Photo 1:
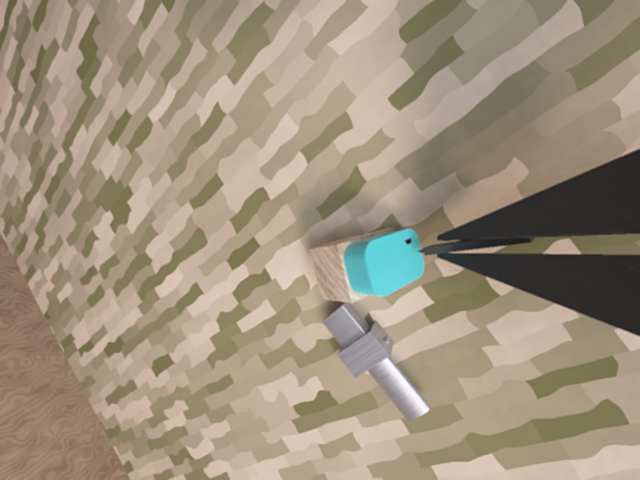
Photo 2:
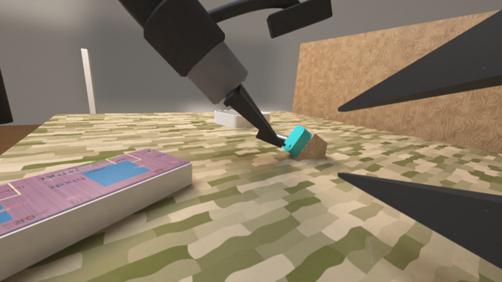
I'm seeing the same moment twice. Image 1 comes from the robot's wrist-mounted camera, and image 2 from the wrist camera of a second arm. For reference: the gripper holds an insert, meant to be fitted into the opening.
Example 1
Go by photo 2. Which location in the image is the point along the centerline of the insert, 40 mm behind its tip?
(262, 135)
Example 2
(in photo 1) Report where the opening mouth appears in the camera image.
(408, 241)
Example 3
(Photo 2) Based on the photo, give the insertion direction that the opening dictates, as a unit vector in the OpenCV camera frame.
[0.79, 0.50, 0.35]
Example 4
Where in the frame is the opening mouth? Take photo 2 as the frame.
(289, 146)
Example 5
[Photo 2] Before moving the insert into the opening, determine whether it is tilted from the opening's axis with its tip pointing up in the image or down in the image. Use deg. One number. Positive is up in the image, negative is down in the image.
10
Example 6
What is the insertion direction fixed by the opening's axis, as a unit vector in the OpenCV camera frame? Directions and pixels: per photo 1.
[-0.57, 0.10, 0.82]
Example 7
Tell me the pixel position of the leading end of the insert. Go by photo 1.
(418, 251)
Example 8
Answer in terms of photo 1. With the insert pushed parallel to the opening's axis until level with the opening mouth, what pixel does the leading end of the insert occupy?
(414, 251)
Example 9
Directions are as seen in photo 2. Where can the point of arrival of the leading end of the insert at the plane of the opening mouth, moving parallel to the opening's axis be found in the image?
(287, 146)
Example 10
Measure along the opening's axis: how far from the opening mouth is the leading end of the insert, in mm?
3 mm
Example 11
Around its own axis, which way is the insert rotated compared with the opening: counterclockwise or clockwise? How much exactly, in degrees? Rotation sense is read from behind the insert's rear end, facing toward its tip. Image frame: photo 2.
Can't tell exactly from this view: probably between 38° clockwise and 2° counterclockwise. I'd look again from closer, or from another side.
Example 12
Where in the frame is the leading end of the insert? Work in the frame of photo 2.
(285, 145)
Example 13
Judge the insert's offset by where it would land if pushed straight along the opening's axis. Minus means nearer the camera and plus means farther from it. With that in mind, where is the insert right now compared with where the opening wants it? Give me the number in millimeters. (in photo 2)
+7 mm
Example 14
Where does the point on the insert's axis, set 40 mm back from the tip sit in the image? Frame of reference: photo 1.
(506, 239)
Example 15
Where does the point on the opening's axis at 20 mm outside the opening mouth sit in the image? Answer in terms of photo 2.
(280, 139)
